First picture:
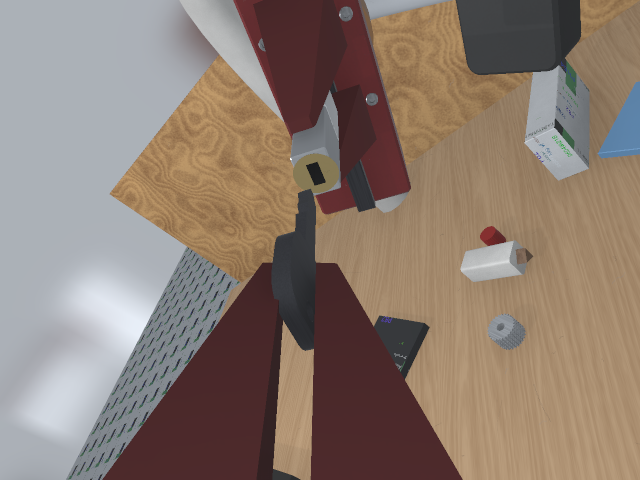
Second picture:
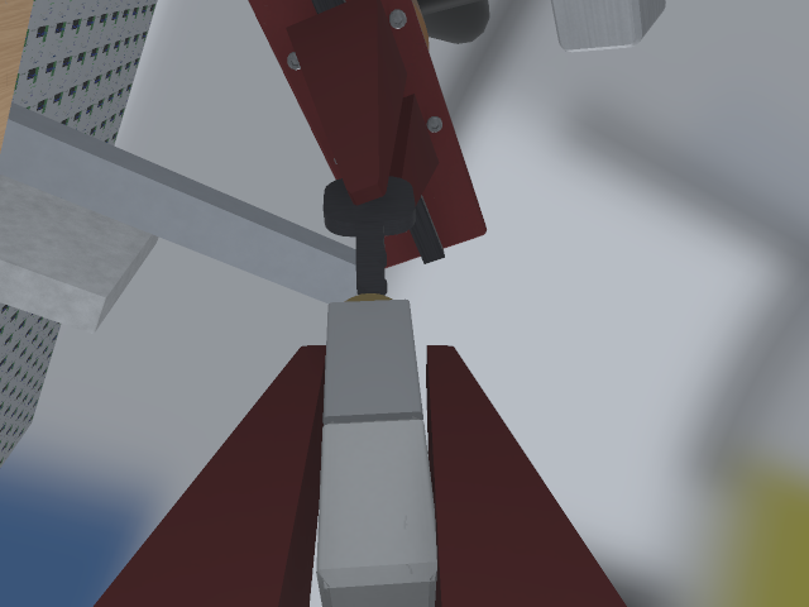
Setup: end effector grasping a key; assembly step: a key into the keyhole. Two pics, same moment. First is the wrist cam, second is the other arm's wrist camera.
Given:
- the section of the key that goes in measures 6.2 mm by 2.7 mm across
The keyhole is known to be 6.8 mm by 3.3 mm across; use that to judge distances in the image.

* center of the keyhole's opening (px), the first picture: [316, 173]
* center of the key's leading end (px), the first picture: [307, 193]
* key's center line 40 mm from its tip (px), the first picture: [300, 315]
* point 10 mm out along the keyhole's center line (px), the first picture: [315, 195]
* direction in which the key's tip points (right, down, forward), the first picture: [0.01, -0.65, 0.76]
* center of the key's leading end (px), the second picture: [373, 297]
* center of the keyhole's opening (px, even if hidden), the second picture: [369, 322]
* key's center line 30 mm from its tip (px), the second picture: [369, 212]
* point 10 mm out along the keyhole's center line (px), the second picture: [368, 286]
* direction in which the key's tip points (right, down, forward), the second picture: [0.07, 0.62, -0.78]
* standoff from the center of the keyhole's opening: 9 mm
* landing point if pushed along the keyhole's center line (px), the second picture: [375, 330]
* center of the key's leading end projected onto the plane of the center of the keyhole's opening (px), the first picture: [307, 173]

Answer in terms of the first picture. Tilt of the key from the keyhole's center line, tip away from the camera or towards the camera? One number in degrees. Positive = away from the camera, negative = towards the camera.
-0.1

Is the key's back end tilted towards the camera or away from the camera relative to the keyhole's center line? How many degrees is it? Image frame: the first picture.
away, 0.1°

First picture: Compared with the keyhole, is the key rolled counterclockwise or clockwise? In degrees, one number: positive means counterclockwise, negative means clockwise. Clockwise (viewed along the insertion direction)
0.0

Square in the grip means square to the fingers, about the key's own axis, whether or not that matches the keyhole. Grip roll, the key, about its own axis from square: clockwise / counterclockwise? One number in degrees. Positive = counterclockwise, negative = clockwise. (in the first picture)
20.0

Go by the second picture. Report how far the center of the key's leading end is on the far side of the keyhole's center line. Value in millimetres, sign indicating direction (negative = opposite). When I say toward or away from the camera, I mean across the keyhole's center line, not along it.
2

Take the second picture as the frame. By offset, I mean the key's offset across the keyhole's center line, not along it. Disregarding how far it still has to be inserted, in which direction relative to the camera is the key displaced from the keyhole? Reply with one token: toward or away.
away
